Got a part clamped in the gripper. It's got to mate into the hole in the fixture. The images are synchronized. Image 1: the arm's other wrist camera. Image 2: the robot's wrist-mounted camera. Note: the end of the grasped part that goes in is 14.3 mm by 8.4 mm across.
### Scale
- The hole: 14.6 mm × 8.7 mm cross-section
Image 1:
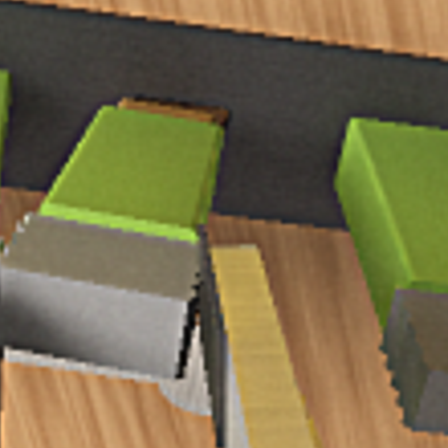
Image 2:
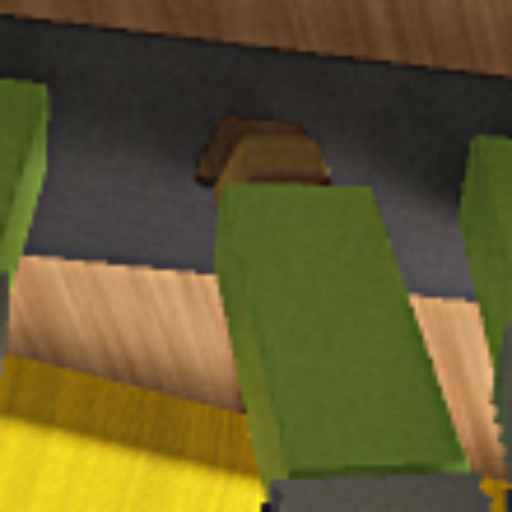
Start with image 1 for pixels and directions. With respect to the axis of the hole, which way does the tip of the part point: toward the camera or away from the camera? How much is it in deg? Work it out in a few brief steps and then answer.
Tip at (165, 133)
50 mm back along its center line: (119, 246)
If it were straight, that would be at (184, 325)
The difference has a component of 78.8 px toward the camera
At about 7.53 px/mm, that's 78.8 / 7.53 = 10.5 mm
Its tail end leans asin(10.5 / 50) = 12° that way, so its tip points away from the camera
=> away, 12°
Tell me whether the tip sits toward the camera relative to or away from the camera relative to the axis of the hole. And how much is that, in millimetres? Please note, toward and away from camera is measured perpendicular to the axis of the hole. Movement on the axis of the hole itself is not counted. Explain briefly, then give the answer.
Image 1: tip at (165, 133), hole at (176, 131)
Image 2: tip at (274, 166), hole at (259, 156)
Let g be the gap along the axis, d the offset away from image 1's camera, and s the offset to the right in image 1
s ≈ -1.7 mm
In image 1 it looks 0.2 mm out along the axis: 0.44 g + 0.9 d + 0.01 s = 0.2
In image 2 it looks 1.2 mm out along the axis: 0.39 g - 0.91 d + 0.15 s = 1.2
Solving: g = 2.0 mm, d = -0.7 mm
=> toward, 0.7 mm
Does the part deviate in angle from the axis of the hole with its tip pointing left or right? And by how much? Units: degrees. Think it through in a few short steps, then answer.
Tip at (165, 133)
50 mm back along its center line: (119, 246)
If it were straight, that would be at (184, 325)
The difference has a component of 54.8 px left
At about 8.85 px/mm, that's 54.8 / 8.85 = 6.2 mm
Its tail end leans asin(6.2 / 50) = 7° that way, so its tip points right
=> right, 7°
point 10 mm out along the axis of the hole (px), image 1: (180, 162)
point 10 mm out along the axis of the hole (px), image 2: (259, 191)
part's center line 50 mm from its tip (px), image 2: (357, 458)
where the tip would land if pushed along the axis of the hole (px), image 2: (274, 160)
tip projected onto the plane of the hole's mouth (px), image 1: (164, 127)
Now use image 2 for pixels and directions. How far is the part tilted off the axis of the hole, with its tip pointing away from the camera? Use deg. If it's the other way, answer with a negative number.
-11
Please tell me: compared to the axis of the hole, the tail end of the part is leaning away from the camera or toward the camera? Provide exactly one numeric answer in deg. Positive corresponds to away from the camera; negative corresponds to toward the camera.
11
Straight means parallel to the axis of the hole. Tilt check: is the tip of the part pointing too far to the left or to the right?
left
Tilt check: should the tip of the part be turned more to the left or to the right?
right
